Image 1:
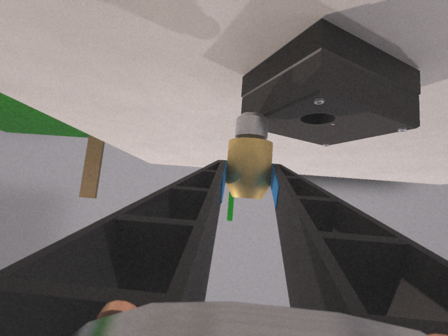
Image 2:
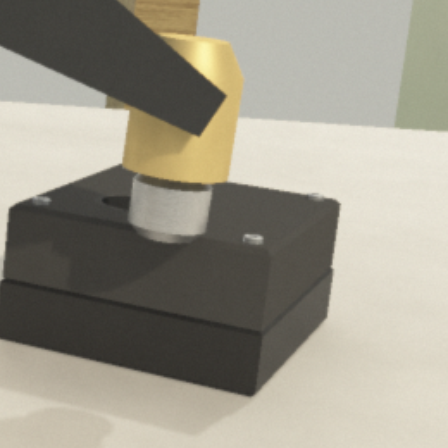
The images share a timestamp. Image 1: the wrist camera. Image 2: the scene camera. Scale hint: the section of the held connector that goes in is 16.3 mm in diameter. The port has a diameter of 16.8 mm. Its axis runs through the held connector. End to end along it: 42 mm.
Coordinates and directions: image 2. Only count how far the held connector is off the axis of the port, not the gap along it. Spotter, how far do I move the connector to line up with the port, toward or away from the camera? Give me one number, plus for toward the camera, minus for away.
-32 mm
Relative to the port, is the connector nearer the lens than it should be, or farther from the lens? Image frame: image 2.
Nearer
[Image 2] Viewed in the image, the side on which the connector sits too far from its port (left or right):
Right
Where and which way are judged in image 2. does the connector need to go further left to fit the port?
yes
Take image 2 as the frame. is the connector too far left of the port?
no
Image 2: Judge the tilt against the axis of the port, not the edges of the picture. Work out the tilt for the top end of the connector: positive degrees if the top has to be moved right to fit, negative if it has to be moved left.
-2°
